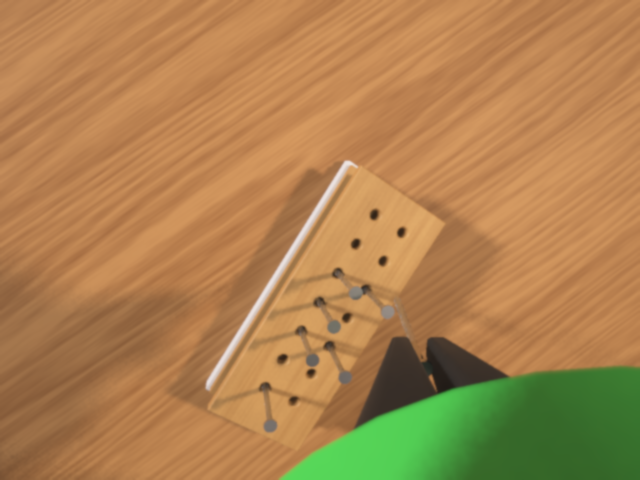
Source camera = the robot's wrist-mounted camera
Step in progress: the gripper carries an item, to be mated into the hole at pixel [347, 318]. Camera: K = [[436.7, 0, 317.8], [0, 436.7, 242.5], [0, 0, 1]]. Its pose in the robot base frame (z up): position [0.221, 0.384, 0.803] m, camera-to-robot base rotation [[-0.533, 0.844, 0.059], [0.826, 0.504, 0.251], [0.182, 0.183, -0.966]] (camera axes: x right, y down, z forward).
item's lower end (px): (395, 296)
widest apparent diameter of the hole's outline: 11 px
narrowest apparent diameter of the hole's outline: 10 px
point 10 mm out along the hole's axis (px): (354, 328)
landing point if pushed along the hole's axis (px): (366, 271)
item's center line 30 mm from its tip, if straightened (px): (438, 332)
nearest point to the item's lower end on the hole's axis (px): (372, 353)
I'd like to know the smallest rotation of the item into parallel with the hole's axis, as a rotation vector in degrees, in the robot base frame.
[-4, -13, 0]
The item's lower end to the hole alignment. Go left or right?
left
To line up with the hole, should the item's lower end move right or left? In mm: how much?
left, 7.1 mm
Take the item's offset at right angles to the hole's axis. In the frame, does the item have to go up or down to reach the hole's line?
It has to go down in the frame.
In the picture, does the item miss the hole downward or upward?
It misses upward in the picture.
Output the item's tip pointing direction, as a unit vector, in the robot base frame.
[-0.22, 0.07, -0.97]
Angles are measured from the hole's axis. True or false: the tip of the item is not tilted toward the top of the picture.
False
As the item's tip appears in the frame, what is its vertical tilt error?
Tip tilted up
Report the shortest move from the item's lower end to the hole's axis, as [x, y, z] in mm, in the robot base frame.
[19.6, 4.2, 0.0]
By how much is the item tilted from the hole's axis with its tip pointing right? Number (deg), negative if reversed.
+10
